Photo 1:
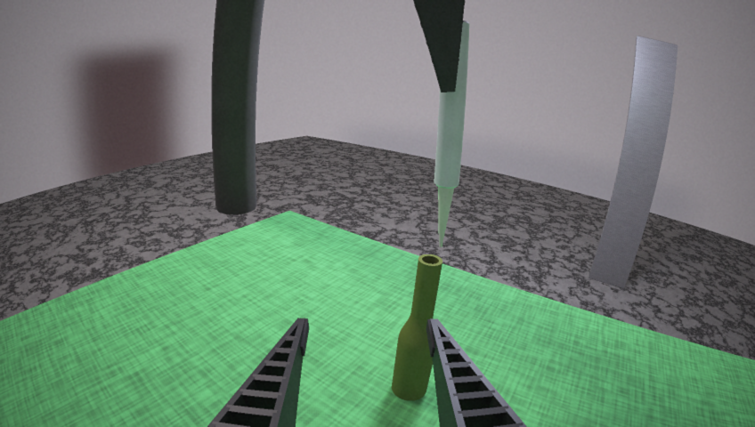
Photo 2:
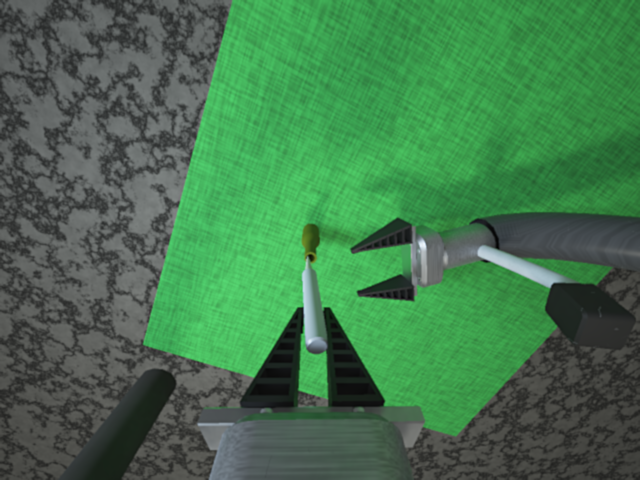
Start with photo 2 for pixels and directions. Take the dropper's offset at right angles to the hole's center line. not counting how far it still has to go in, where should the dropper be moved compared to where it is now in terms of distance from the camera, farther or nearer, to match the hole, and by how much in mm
farther, 4.1 mm
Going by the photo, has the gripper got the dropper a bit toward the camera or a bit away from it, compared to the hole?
A bit toward the camera, 4.1 mm.
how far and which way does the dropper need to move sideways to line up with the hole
2.8 mm right
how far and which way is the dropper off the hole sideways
2.8 mm left
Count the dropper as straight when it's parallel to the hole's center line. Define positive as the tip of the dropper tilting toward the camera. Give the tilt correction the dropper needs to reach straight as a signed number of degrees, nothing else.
-2
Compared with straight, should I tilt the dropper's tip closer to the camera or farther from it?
Farther from the camera.
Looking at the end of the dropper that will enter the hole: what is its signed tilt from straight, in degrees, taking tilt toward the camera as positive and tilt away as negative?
2°
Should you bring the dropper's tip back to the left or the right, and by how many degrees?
The right, 4°
